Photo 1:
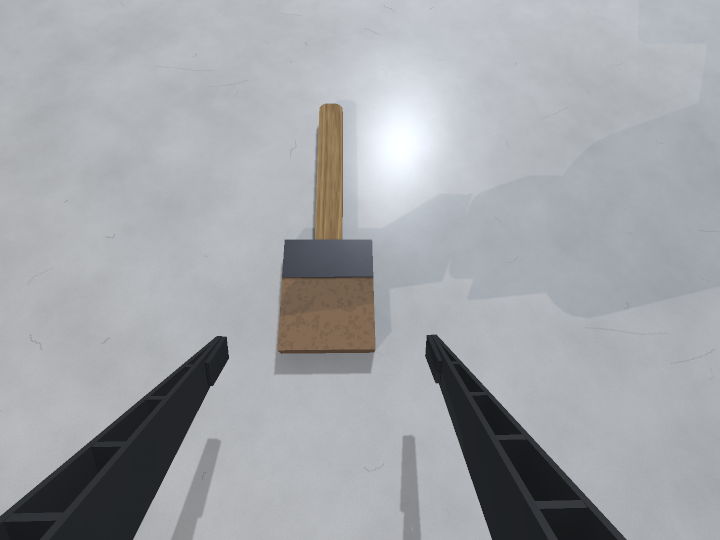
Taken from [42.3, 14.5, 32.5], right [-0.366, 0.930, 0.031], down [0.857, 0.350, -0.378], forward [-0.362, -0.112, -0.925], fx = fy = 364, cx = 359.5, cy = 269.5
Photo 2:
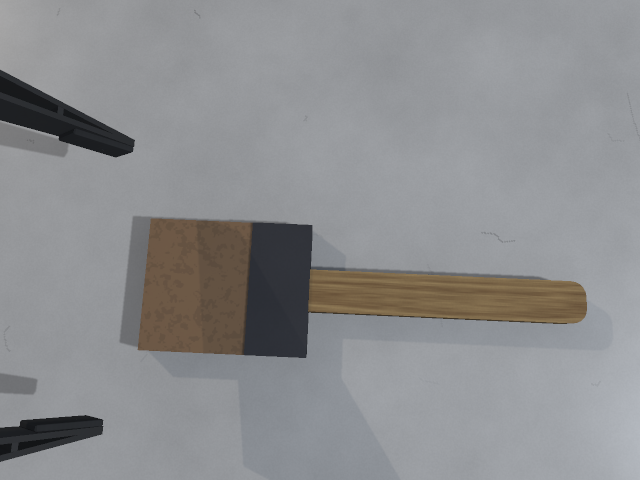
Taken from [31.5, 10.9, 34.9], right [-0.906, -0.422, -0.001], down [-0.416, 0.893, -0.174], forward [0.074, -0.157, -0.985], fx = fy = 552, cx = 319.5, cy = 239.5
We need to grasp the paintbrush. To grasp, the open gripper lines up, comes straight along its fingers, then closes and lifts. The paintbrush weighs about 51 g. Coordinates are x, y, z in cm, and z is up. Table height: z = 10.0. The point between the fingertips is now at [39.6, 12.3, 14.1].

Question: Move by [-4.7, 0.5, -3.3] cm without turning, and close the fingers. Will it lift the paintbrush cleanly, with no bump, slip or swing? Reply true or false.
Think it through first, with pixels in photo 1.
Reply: Open fingertips: [288, 290] and [445, 289]
Their height above the table: 0.8 cm
Way in: a finger hits the paintbrush at [280, 304].
Answer: false
